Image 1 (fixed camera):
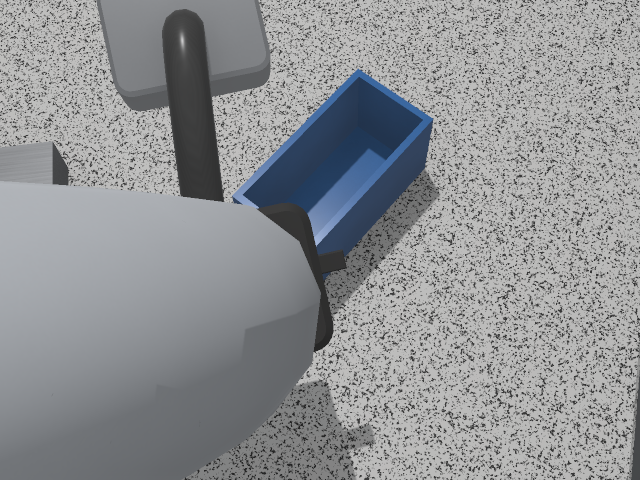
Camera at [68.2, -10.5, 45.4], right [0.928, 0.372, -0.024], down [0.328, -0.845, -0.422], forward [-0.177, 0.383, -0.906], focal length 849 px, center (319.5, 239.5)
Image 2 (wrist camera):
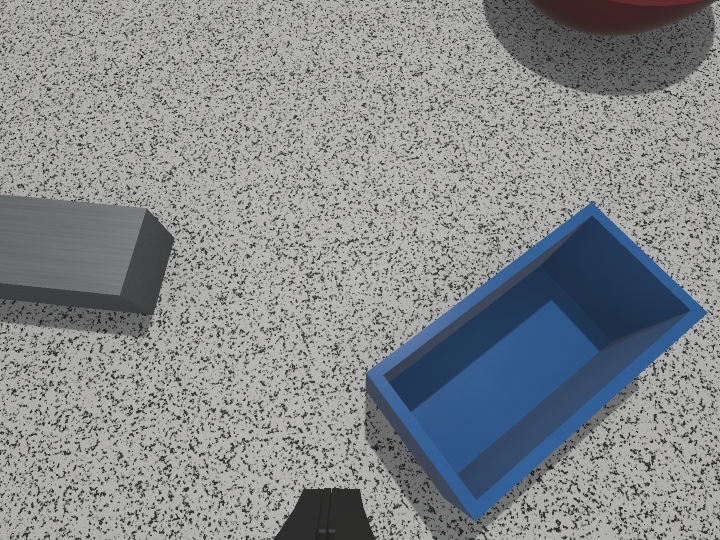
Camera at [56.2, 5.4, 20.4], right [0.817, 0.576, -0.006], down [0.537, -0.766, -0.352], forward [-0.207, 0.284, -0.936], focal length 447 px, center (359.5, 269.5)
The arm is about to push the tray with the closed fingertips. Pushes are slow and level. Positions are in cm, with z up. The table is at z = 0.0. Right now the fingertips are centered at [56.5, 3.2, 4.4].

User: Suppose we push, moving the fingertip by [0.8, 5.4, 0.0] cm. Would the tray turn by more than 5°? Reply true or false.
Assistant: true

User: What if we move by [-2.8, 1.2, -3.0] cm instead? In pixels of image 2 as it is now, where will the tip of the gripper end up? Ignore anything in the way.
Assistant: [299, 422]
